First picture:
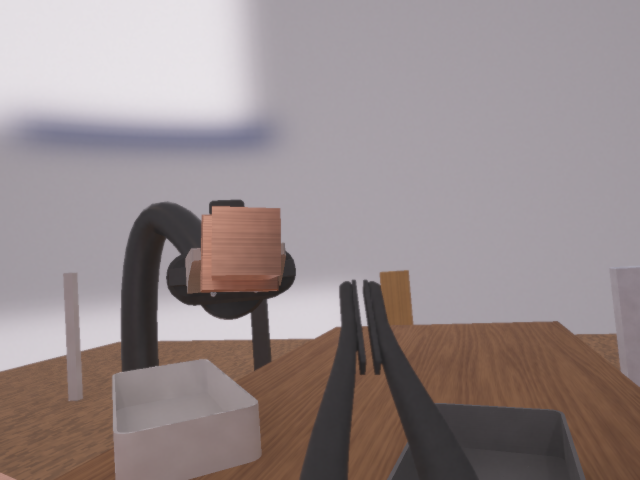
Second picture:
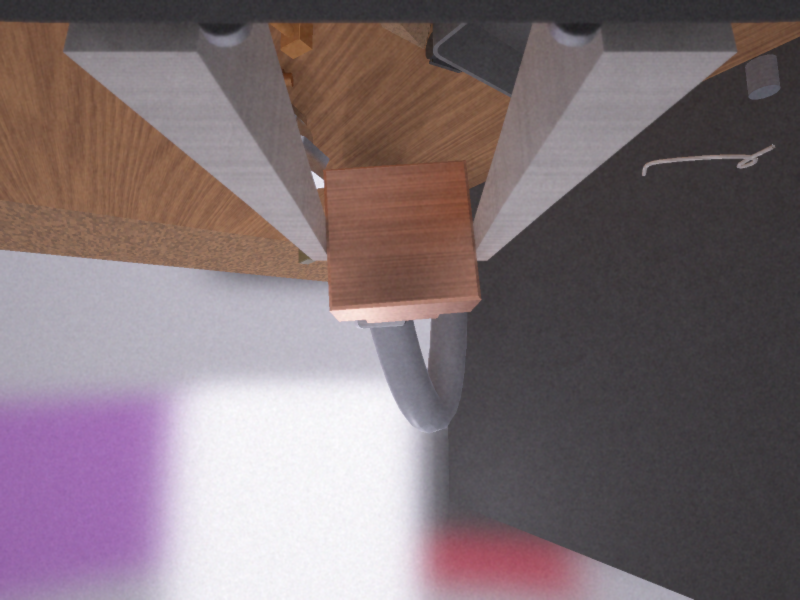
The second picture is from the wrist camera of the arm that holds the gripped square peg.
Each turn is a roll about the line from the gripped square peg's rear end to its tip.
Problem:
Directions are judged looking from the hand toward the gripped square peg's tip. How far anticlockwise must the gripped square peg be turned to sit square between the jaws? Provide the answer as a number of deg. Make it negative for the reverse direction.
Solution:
-4.2
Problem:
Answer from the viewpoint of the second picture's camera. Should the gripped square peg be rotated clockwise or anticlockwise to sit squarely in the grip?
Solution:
clockwise
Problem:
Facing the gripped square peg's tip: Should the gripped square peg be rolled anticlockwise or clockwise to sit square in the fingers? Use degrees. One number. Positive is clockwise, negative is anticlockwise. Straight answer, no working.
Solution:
-4.2
